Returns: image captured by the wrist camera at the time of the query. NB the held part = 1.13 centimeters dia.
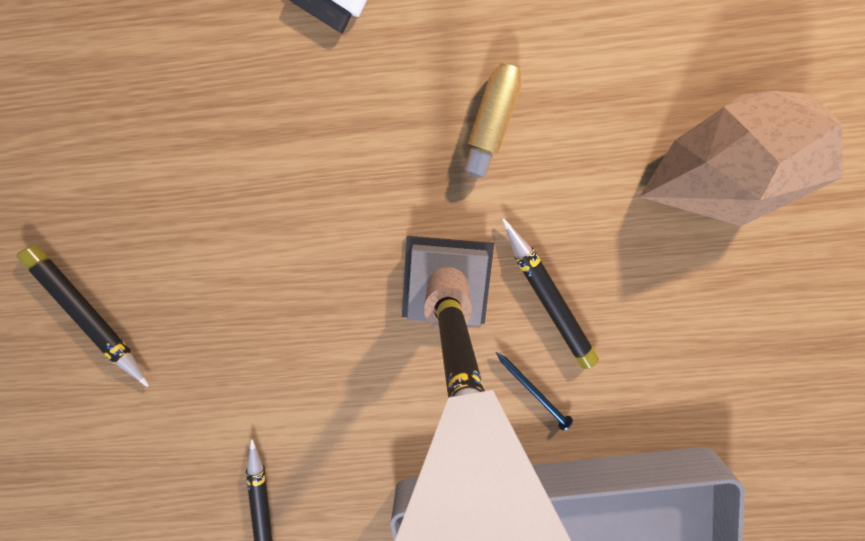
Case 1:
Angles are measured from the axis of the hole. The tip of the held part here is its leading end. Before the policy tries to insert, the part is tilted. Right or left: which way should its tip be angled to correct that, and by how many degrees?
Right, 3.6 degrees

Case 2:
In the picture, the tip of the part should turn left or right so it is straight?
right

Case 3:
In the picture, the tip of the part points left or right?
left
